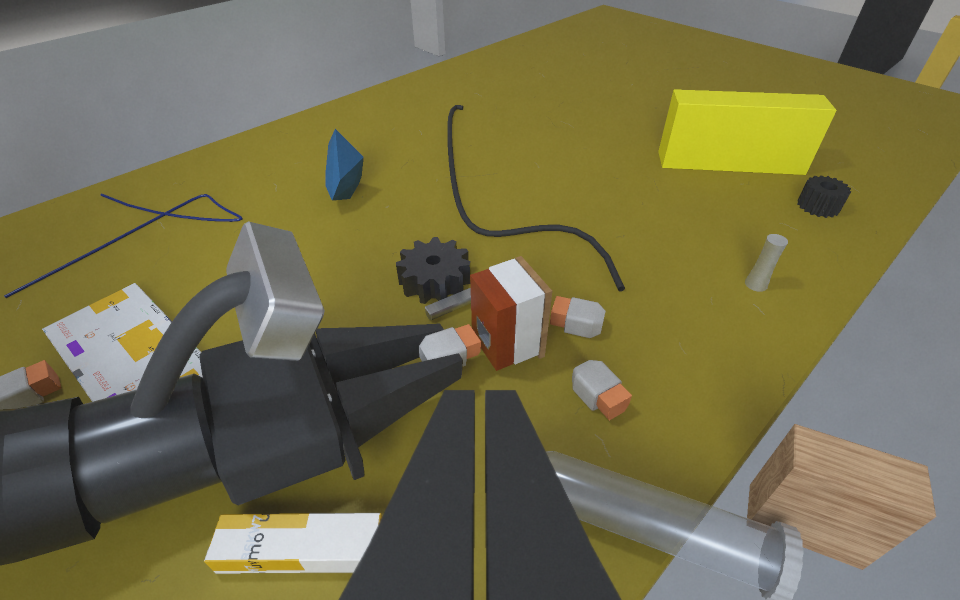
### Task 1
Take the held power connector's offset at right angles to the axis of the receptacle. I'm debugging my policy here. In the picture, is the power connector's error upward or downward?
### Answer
Downward
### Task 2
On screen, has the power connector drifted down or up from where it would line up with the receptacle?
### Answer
Down
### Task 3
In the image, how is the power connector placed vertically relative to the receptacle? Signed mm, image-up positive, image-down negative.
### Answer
-2.1 mm
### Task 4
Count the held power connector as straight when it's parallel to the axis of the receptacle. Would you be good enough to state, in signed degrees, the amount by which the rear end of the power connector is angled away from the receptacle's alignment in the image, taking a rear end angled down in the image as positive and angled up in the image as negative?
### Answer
-2.1°
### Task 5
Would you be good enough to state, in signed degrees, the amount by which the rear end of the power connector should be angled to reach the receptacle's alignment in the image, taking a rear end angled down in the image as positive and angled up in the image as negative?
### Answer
+2.1°
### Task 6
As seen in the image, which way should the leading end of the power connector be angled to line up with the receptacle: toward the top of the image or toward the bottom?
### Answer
top
